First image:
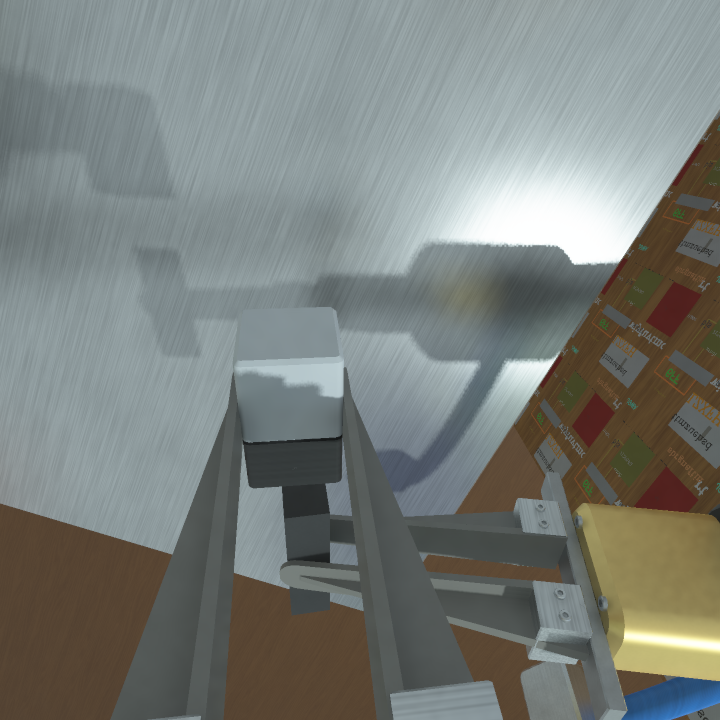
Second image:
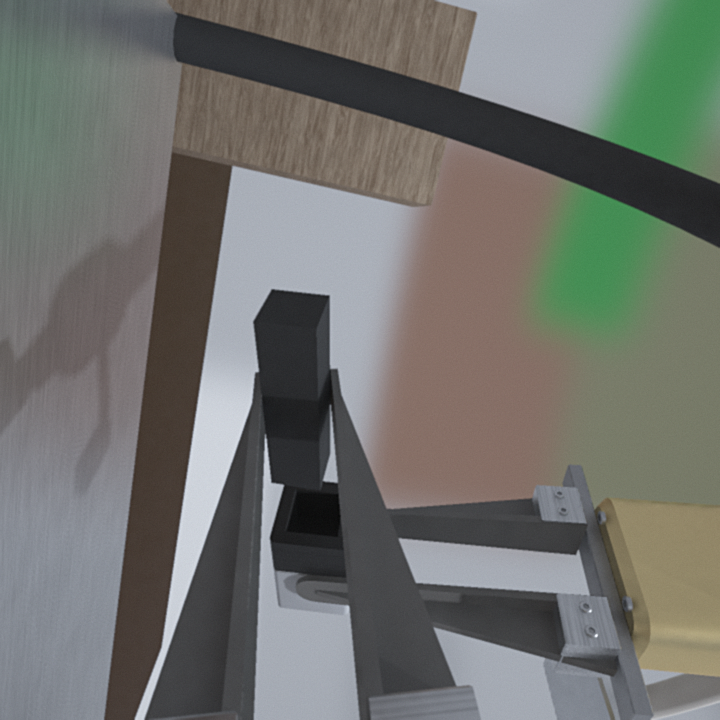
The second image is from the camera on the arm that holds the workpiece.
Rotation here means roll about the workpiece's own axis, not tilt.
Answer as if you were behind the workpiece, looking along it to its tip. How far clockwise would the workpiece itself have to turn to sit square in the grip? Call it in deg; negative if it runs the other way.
-15

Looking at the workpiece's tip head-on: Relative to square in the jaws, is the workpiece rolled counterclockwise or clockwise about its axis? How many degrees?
Counterclockwise, 15 degrees
